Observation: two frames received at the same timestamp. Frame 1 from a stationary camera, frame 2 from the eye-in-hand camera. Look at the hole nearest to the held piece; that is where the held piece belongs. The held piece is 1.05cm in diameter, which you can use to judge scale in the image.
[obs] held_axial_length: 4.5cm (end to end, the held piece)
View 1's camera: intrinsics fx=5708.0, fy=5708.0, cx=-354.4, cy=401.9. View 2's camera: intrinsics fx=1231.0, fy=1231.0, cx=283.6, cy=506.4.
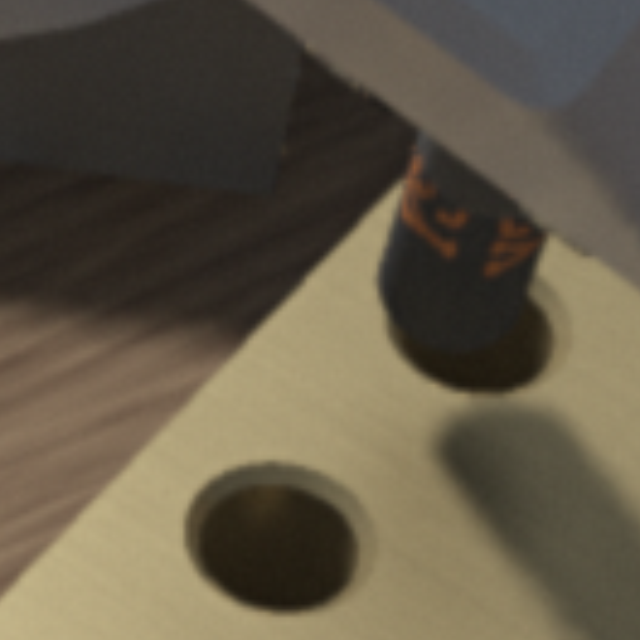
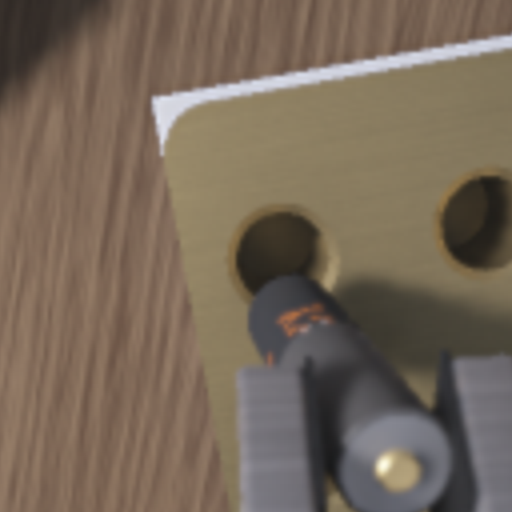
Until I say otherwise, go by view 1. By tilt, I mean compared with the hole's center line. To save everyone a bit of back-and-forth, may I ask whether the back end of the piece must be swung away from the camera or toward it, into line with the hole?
Away
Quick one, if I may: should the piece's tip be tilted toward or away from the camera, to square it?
Toward
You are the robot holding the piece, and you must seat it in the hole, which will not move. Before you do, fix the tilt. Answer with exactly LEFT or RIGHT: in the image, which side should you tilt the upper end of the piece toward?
LEFT
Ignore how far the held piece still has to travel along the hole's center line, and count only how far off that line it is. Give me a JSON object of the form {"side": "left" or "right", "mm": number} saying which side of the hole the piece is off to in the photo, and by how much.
{"side": "left", "mm": 3}
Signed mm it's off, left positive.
3 mm
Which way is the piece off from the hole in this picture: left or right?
left
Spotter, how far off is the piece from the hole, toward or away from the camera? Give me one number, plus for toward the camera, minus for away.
+5 mm
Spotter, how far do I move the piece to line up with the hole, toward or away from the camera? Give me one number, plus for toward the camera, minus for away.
-5 mm
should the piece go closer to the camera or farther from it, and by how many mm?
farther from the camera, 5 mm
